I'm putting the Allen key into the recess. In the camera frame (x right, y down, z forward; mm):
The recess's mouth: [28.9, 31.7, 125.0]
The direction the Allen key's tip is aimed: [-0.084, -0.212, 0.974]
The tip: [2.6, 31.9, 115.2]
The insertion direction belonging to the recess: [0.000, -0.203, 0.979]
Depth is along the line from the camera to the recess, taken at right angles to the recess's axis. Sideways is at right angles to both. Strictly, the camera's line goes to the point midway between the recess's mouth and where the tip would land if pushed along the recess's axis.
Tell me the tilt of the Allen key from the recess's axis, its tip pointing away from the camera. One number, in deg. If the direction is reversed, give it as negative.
-2

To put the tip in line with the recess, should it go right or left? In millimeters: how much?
Right, 25 mm

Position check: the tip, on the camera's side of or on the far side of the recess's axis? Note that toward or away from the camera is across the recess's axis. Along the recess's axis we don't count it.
Camera's side

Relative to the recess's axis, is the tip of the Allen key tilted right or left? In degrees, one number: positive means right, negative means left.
-4
